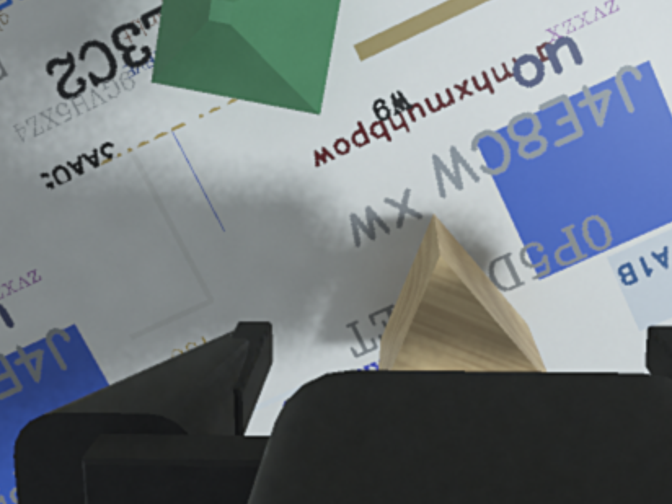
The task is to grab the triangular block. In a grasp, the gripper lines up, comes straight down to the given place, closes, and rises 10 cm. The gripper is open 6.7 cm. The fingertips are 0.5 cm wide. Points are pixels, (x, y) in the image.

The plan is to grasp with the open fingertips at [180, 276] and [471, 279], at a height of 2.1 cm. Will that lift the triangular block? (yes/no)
no
